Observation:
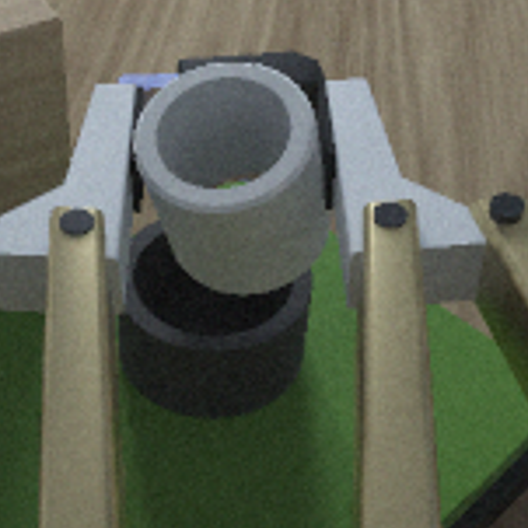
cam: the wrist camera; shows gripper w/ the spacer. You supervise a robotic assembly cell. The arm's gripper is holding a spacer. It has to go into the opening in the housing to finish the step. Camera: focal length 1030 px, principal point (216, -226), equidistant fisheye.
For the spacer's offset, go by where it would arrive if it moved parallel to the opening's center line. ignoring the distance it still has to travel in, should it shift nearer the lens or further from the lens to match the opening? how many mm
nearer the lens, 3.1 mm
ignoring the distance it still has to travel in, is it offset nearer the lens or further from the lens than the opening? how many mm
further from the lens, 3.1 mm
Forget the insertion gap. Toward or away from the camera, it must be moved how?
Toward the camera
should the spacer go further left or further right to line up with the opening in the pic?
further left
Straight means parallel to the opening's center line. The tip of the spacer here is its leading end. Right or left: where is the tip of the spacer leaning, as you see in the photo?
right
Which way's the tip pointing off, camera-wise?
Away from the camera.
